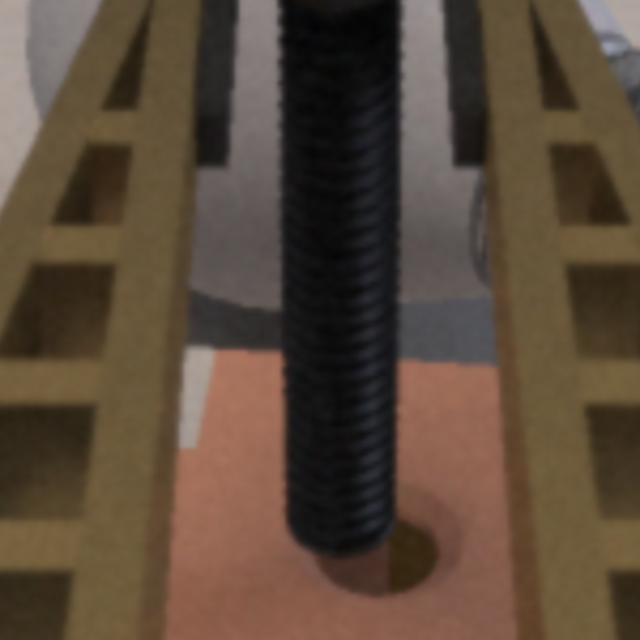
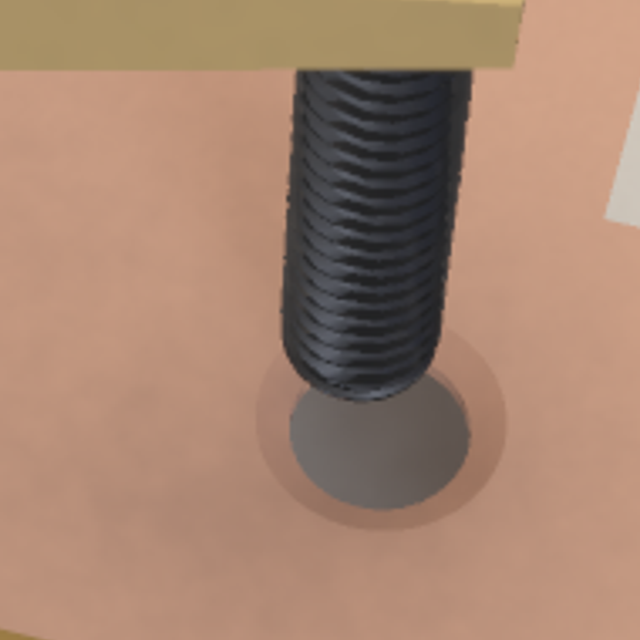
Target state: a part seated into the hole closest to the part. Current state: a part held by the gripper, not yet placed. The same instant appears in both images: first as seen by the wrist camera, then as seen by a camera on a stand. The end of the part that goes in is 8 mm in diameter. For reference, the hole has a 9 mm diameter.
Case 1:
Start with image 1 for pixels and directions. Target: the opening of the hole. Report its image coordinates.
(376, 538)
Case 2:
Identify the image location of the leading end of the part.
(340, 521)
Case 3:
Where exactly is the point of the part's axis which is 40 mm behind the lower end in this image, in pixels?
(340, 46)
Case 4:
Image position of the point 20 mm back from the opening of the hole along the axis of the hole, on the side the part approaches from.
(378, 320)
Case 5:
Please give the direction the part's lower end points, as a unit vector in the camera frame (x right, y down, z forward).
[0.00, 0.87, 0.49]
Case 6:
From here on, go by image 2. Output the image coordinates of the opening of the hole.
(381, 419)
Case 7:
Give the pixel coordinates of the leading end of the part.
(359, 335)
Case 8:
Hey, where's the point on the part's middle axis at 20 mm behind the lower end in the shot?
(380, 114)
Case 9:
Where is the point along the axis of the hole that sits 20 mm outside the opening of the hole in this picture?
(403, 206)
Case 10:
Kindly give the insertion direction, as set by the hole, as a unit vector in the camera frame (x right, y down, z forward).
[-0.02, 0.43, 0.90]
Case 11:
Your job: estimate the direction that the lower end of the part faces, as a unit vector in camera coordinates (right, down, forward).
[-0.02, 0.43, 0.90]
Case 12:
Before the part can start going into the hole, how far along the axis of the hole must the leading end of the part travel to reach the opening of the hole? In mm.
3.3 mm
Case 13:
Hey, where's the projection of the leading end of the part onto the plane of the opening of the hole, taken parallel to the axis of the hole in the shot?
(356, 368)
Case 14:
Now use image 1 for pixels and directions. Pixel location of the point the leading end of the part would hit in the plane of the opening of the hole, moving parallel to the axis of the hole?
(340, 555)
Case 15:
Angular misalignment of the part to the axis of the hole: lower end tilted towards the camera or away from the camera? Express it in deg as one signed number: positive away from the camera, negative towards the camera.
0
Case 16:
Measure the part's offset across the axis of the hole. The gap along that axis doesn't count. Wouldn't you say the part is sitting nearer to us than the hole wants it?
Yes
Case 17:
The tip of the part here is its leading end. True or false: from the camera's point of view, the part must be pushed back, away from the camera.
True
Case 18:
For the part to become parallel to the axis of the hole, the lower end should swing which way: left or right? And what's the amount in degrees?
0°
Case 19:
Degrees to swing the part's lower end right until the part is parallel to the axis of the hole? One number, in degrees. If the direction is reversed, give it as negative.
0
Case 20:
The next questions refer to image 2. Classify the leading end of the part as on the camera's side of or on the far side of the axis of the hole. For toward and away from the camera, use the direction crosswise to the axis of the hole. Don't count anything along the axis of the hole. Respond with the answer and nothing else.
Far side
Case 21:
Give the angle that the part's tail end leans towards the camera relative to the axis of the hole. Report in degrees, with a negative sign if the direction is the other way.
0
